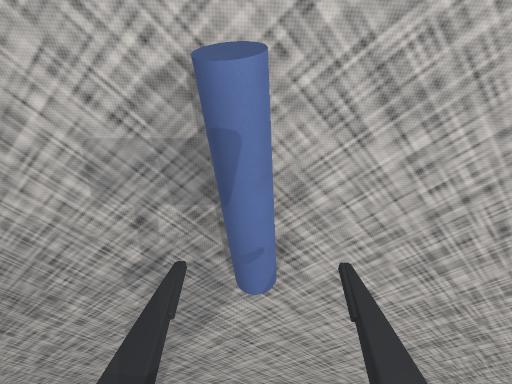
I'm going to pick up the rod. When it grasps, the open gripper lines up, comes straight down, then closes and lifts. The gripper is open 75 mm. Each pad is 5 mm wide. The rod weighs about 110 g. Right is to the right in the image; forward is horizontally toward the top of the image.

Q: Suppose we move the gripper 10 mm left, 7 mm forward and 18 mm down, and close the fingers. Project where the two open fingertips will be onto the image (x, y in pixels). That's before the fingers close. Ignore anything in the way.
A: (171, 226) and (314, 227)

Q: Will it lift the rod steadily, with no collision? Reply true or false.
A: false
